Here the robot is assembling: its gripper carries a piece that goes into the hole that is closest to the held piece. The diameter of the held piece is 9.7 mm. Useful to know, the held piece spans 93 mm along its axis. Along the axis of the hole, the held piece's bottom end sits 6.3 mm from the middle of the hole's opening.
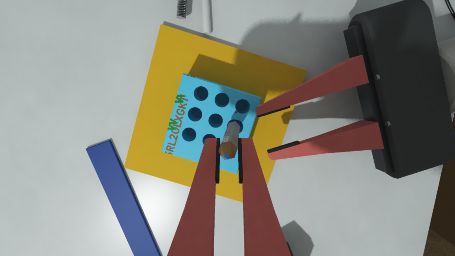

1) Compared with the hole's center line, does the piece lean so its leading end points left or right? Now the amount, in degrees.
3 deg right
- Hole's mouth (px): (236, 126)
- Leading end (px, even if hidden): (233, 125)
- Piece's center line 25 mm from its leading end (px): (232, 131)
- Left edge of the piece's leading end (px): (228, 125)
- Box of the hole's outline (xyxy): [229, 119, 243, 133]
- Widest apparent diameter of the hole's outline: 14 px
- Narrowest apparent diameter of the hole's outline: 14 px
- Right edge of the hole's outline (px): (243, 126)
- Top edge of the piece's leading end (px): (233, 120)
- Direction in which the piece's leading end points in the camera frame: [0.05, -0.16, 0.99]
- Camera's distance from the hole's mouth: 21.8 cm
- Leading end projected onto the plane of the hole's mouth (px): (233, 124)
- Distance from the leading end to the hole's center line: 0.29 cm
